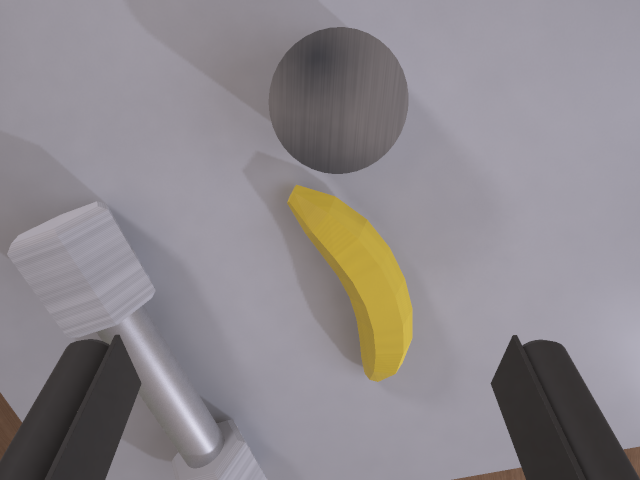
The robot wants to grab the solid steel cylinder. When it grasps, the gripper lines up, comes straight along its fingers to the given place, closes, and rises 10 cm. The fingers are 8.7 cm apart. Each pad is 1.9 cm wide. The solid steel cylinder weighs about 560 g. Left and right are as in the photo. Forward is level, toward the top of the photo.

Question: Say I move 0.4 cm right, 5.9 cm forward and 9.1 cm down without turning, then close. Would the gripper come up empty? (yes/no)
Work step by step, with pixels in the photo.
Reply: Open fingertips: (213, 78) and (440, 79)
Their height above the table: 2.3 cm
Way in: clear.
The fingers overlap it by 1.6 cm from their tips.
Width at the pads: 5.0 cm
Once gripped, the pads press on it head-on.
Weight: about 560 g
Center of mass: (336, 101)
The pads can hold that.
Answer: no
